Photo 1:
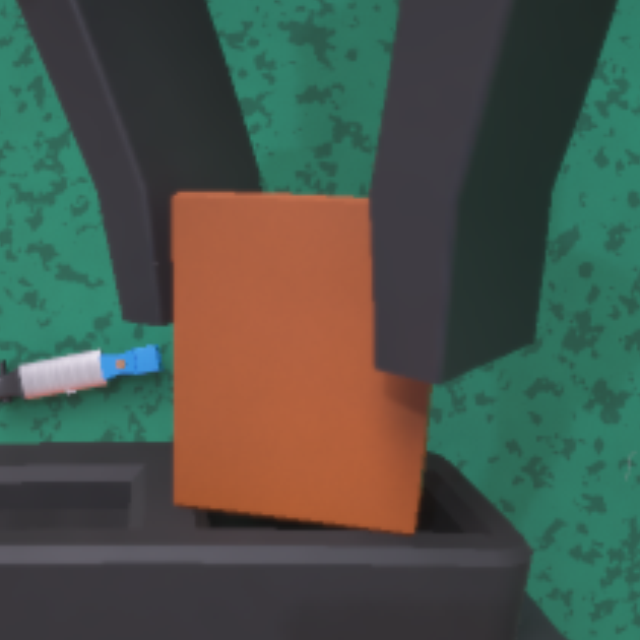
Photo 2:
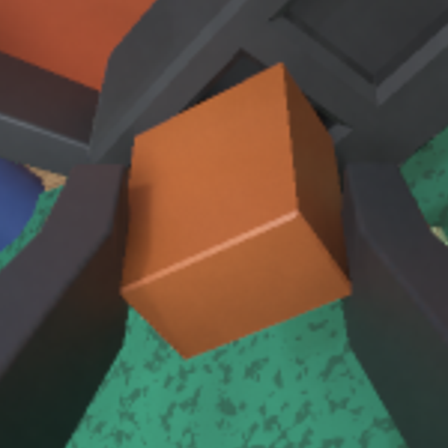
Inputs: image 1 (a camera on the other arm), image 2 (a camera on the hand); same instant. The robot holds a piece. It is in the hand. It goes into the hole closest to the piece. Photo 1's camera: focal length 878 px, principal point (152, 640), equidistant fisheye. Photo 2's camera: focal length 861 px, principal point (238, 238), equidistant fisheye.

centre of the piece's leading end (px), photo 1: (304, 498)
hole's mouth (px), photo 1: (331, 495)
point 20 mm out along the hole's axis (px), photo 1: (341, 351)
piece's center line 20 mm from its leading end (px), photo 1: (312, 351)
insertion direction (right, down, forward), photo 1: [0.00, 0.88, 0.48]
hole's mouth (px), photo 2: (230, 155)
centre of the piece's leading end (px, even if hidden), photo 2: (233, 135)
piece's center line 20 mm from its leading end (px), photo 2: (234, 206)
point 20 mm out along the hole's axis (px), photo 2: (230, 228)
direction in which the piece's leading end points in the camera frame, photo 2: [-0.01, -0.68, 0.73]
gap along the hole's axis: 0.3 mm
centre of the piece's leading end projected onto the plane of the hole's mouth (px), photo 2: (233, 134)
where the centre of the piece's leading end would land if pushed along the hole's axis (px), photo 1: (304, 500)
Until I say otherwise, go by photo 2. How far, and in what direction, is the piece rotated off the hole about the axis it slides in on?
19 degrees clockwise
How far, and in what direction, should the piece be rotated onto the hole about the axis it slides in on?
19 degrees counterclockwise
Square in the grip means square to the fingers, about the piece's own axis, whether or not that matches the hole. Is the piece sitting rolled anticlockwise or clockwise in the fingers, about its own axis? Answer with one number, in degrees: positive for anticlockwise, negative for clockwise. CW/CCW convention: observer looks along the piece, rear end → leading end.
31
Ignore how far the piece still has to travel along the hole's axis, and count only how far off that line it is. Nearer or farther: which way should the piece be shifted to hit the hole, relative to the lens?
Farther
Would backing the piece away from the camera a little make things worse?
No
